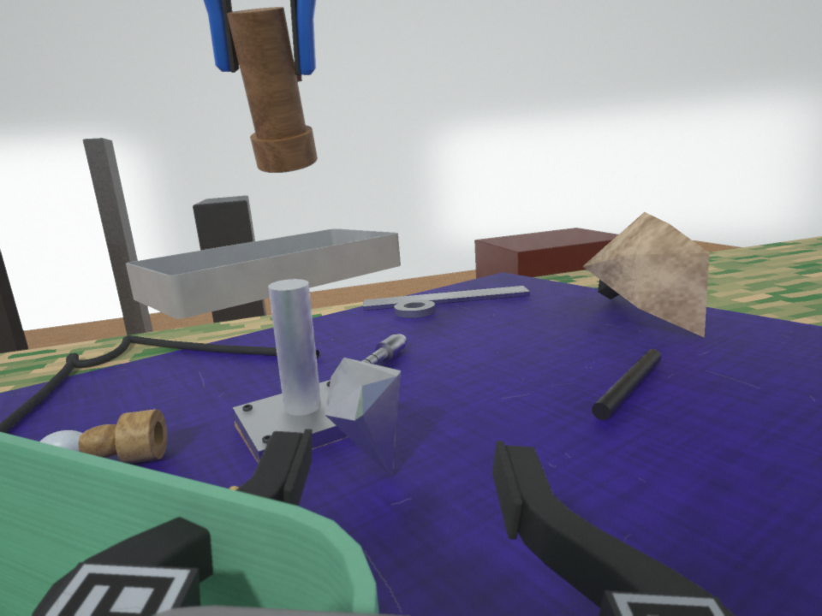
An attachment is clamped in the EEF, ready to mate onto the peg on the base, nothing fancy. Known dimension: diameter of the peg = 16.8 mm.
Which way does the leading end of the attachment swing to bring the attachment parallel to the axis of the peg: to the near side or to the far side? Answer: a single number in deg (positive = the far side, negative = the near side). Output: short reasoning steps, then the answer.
If it were straight, the attachment would be seen about 87° from end-on
It's seen about 74° from end-on
Its tail end leans 87 - 74 = 13° to the near side, so its leading end points to the far side
=> -13
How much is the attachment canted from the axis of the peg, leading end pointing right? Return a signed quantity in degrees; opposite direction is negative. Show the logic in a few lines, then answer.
Leading end at (287, 162)
50 mm back along its center line: (258, 22)
If it were straight, that would be at (272, 23)
The difference has a component of 14.4 px left
At about 2.86 px/mm, that's 14.4 / 2.86 = 5.0 mm
Its tail end leans asin(5.0 / 50) = 6° that way, so its leading end points right
=> 6
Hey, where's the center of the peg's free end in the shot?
(288, 284)
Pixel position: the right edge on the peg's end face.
(308, 282)
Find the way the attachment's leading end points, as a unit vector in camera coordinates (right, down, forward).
[0.08, 0.83, 0.55]
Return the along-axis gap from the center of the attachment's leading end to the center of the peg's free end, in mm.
49.6 mm
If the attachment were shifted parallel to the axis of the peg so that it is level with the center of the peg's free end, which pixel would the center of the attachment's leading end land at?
(300, 281)
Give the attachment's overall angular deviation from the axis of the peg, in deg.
15 degrees
